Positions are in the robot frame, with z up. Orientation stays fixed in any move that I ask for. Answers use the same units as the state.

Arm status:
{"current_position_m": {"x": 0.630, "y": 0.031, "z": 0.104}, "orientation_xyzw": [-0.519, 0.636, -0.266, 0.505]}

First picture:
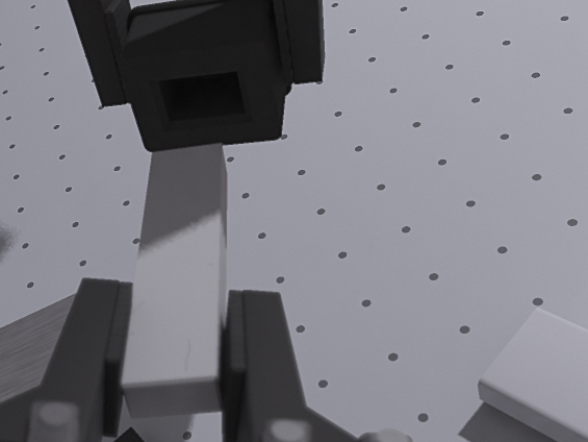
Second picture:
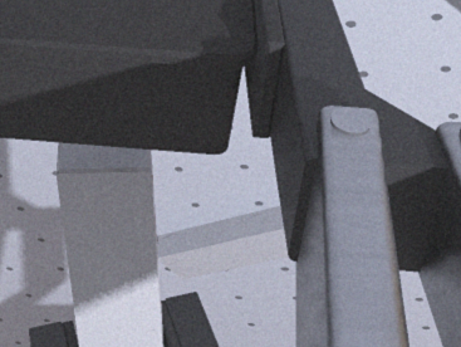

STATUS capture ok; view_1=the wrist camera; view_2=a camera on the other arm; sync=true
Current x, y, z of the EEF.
{"x": 0.630, "y": 0.031, "z": 0.104}
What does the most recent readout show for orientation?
[-0.519, 0.636, -0.266, 0.505]
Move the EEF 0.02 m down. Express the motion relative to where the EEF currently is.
{"x": 0.000, "y": 0.000, "z": -0.020}
